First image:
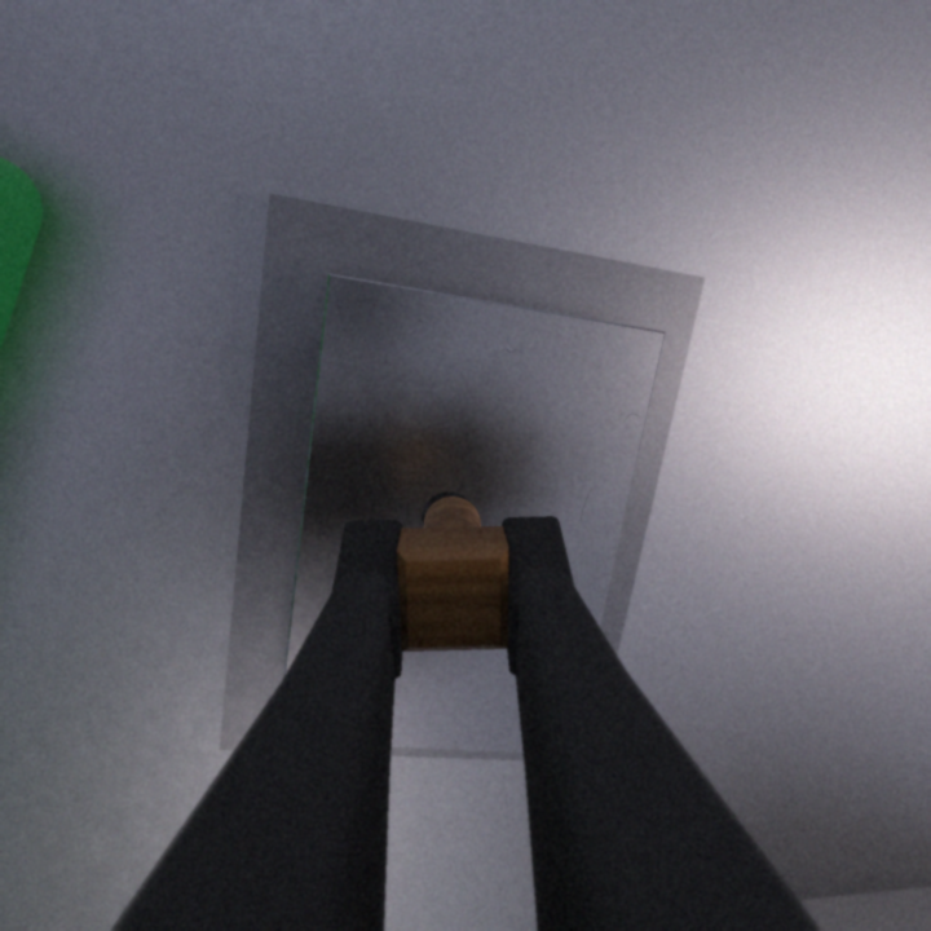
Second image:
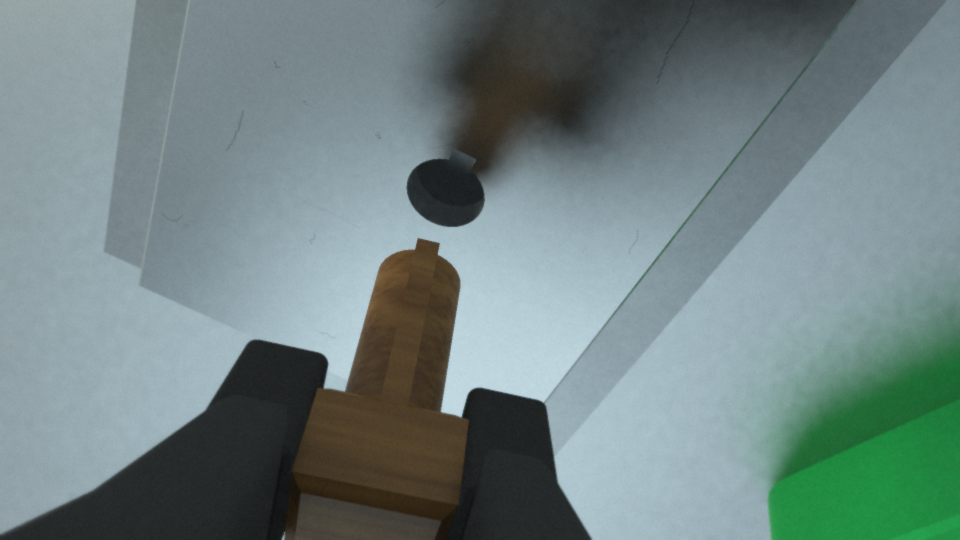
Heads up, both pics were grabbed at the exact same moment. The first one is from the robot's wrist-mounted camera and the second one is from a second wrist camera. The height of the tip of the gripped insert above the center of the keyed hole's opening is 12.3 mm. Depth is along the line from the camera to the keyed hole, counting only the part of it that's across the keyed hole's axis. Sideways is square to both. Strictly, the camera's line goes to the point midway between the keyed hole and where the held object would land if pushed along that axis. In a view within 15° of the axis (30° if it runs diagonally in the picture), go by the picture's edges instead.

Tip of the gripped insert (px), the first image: (452, 523)
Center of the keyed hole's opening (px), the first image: (447, 516)
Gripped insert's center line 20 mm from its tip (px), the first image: (453, 569)
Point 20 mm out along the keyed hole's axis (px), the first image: (464, 558)
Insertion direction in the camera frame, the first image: [-0.15, -0.24, 0.96]
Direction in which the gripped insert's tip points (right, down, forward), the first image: [-0.03, -0.21, 0.98]
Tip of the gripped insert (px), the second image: (419, 279)
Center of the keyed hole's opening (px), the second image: (445, 193)
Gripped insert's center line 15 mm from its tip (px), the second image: (396, 387)
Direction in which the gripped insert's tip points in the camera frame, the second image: [0.09, -0.66, 0.74]
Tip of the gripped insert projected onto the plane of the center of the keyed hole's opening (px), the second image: (446, 215)
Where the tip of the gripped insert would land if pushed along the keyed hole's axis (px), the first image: (443, 501)

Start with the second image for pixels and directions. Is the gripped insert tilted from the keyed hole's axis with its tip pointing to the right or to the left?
Left

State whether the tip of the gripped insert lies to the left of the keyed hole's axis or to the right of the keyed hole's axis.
Right

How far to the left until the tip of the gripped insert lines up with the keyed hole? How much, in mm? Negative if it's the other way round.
1

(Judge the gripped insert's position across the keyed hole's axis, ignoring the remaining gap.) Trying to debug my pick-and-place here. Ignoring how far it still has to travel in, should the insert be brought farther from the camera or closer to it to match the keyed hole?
Closer

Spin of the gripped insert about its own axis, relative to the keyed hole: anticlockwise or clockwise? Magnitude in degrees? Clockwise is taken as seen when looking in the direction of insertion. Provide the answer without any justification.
Anticlockwise, 10°

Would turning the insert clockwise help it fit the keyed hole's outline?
Yes.
